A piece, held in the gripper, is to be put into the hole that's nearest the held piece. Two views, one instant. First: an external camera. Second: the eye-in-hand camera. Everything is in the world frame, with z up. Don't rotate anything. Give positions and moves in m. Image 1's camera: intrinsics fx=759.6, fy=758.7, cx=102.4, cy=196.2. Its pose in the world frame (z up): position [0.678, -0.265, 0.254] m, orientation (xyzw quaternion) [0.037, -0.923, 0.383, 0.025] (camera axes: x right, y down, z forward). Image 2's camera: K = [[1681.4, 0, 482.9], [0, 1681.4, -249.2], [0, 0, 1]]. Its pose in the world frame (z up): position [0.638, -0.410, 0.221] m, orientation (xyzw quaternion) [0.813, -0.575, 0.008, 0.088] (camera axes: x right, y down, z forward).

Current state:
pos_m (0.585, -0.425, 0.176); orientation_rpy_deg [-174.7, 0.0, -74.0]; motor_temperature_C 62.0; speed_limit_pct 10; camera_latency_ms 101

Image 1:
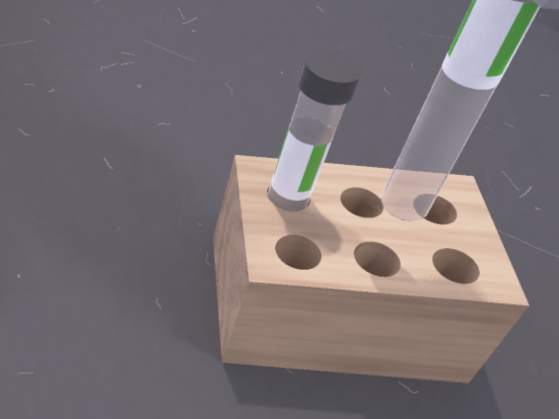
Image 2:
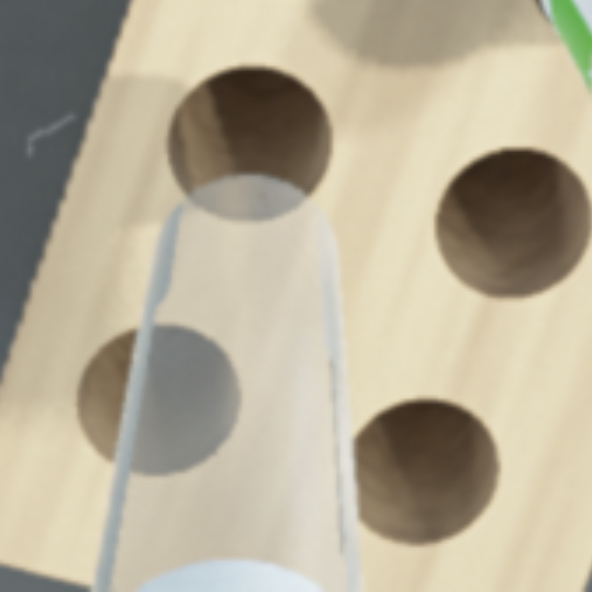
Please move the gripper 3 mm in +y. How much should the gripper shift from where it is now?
(0.000, 0.003, 0.000)
